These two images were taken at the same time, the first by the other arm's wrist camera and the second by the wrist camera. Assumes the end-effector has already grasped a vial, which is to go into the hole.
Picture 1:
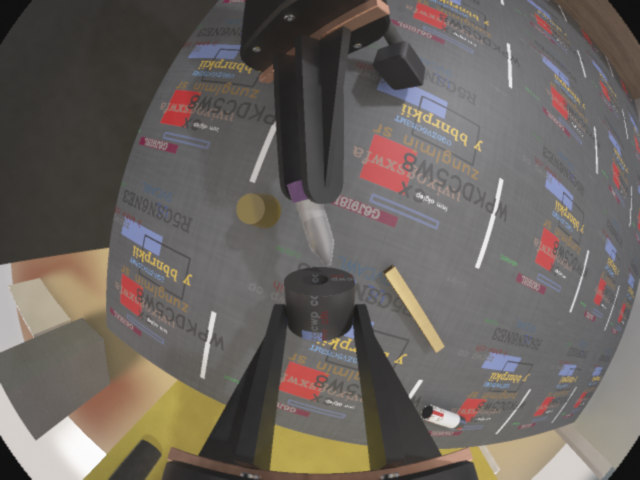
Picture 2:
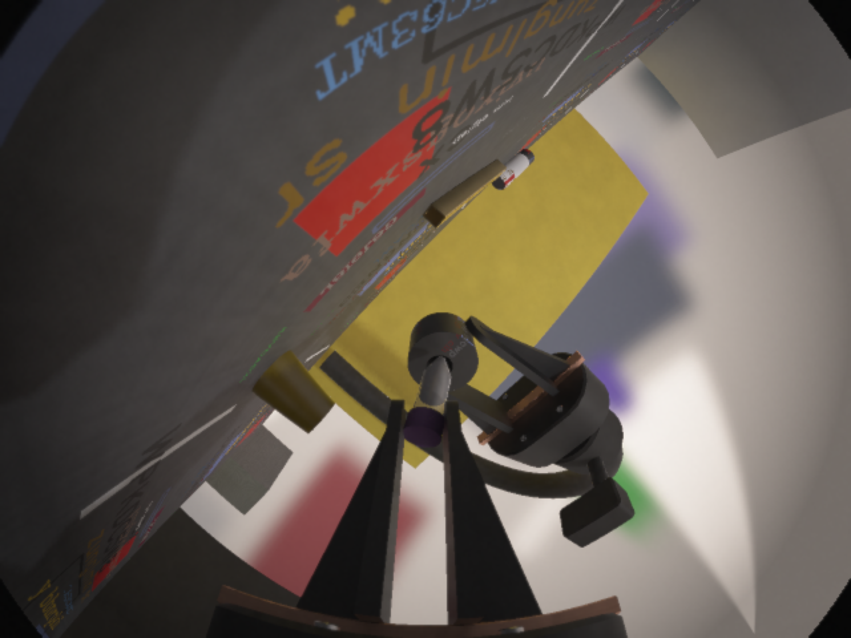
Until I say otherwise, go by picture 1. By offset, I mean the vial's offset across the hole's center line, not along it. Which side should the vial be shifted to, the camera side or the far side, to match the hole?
The camera side, 5.3 mm.

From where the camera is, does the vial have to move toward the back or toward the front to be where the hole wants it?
front

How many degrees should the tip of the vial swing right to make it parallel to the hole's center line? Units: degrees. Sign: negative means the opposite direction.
-17

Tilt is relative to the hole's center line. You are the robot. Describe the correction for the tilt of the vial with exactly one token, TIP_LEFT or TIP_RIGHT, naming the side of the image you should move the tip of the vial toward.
TIP_LEFT

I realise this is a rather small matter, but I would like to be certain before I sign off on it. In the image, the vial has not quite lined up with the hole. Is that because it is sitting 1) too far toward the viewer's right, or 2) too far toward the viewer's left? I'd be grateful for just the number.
1

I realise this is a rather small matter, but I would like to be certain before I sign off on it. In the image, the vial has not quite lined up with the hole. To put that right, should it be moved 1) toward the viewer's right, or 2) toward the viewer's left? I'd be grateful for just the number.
2
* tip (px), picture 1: [328, 265]
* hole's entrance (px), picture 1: [315, 279]
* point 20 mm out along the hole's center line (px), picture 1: [314, 242]
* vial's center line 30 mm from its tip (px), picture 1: [312, 212]
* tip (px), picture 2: [441, 358]
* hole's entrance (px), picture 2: [439, 366]
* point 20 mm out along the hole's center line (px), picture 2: [440, 388]
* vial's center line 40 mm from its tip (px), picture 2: [425, 423]
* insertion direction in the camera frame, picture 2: [0.01, -0.40, 0.92]
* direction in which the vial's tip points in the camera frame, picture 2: [0.20, -0.58, 0.79]
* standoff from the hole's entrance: 6.2 mm
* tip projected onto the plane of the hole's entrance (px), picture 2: [441, 352]
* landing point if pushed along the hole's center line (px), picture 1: [328, 275]

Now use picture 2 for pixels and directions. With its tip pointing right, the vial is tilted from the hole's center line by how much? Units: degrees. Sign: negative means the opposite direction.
12

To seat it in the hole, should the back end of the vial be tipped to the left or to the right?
right
